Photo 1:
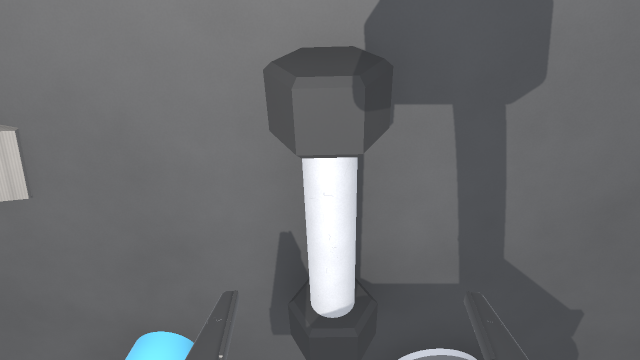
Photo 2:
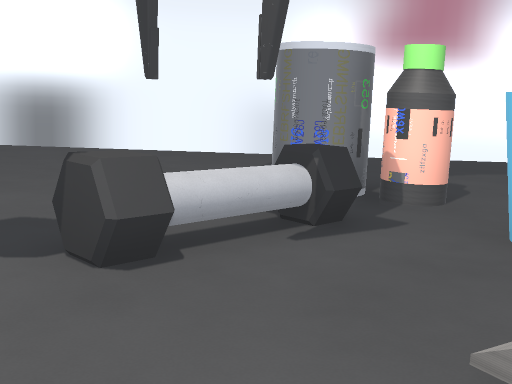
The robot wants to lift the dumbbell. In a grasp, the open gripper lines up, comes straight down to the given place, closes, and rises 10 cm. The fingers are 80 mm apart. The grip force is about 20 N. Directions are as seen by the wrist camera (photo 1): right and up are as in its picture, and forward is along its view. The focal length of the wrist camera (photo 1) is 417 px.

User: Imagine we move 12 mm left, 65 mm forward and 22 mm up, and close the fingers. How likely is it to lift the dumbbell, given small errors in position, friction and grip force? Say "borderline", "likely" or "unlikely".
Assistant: likely

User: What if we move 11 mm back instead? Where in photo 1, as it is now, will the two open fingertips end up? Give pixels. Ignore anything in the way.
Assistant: (233, 303) and (476, 304)

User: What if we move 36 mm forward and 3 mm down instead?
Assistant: (254, 278) and (436, 278)

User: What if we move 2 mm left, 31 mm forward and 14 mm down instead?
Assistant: (248, 307) and (434, 308)
